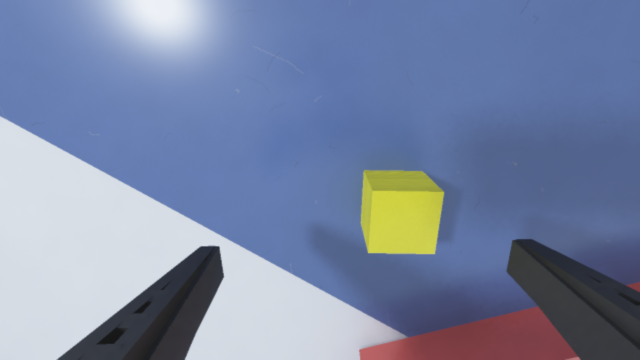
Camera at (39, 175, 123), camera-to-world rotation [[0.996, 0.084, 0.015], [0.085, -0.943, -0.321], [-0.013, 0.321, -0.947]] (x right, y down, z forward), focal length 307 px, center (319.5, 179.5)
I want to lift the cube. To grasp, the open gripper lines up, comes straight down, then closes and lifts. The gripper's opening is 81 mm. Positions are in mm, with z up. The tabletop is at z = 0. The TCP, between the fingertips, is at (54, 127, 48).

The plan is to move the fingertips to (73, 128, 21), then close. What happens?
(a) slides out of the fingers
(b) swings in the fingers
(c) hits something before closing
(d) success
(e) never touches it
d

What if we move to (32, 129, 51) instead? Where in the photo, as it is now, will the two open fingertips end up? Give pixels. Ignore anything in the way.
(136, 255) and (434, 249)

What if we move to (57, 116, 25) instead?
(248, 251) and (470, 247)

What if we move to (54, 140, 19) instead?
(246, 184) and (472, 178)

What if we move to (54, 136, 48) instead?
(221, 234) and (517, 227)

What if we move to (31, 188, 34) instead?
(147, 24) and (455, 12)

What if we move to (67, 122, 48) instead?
(266, 278) and (548, 273)
